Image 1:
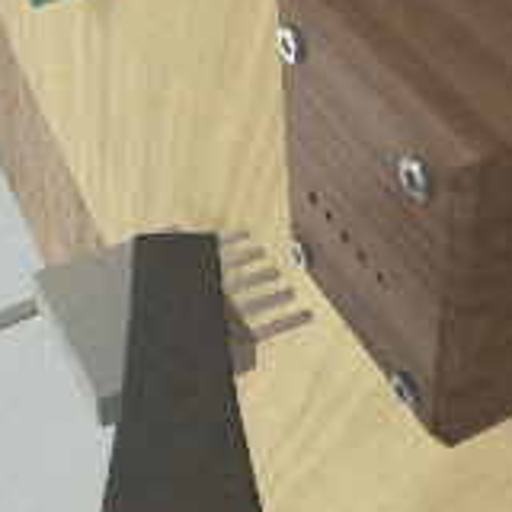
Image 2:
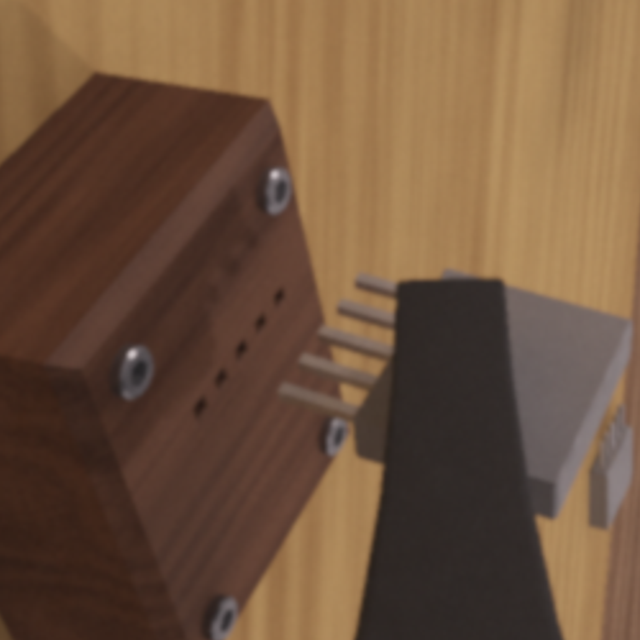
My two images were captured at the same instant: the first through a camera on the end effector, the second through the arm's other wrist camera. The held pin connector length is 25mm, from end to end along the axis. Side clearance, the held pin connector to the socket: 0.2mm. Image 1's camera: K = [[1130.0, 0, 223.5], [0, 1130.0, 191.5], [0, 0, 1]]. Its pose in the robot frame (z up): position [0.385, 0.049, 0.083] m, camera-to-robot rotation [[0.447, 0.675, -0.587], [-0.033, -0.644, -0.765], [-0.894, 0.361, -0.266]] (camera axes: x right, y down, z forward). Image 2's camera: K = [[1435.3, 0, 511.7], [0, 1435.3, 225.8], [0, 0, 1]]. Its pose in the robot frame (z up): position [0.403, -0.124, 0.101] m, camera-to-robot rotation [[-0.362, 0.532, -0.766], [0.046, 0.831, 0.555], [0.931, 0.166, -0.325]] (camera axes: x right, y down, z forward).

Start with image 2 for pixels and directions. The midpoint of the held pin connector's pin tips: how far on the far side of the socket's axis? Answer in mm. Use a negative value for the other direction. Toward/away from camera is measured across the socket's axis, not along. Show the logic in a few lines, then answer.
Image 2: tip at (320, 333), socket at (241, 351)
Image 1: tip at (278, 271), socket at (344, 237)
Let g be the gap along the axis, d the offset away from image 2's camera, and s the offset downward in image 2
s ≈ -2.9 mm
In image 2 it looks 6.0 mm out along the axis: 0.88 g + 0.48 d + 0.01 s = 6.0
In image 1 it looks 0.5 mm across the axis (down is positive): -0.98 d + 0.17 s = 0.5
Solving: g = 7.4 mm, d = -1.0 mm
So: -1.0
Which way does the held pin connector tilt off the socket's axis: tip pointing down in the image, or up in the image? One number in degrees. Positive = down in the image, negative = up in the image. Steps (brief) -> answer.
Tip at (320, 333)
20 mm back along its center line: (542, 400)
If it were straight, that would be at (542, 381)
The difference has a component of 18.8 px down in the image
At about 12.51 px/mm, that's 18.8 / 12.51 = 1.5 mm
Its tail end leans asin(1.5 / 20) = 4° that way, so its tip points up in the image
So: -4
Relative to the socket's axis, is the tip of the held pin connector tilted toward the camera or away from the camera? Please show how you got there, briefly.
Tip at (320, 333)
20 mm back along its center line: (542, 400)
If it were straight, that would be at (542, 381)
The difference has a component of 5.2 px away from the camera
At about 3.54 px/mm, that's 5.2 / 3.54 = 1.5 mm
Its tail end leans asin(1.5 / 20) = 4° that way, so its tip points toward the camera
So: Toward
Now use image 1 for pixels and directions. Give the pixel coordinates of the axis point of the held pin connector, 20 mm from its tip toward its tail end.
(106, 332)
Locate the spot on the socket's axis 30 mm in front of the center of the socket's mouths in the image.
(86, 348)
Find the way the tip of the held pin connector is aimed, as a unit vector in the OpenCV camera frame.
[0.89, -0.29, 0.34]
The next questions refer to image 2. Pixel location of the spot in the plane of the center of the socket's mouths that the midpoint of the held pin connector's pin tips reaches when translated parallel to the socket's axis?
(244, 317)
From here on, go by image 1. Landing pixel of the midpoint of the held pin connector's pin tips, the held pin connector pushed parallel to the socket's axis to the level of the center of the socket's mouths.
(337, 245)
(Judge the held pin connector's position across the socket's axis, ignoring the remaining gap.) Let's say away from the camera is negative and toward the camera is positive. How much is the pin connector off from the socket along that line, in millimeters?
-3.1 mm
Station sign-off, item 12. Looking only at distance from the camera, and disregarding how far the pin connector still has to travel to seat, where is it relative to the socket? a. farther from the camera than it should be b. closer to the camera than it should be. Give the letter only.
a
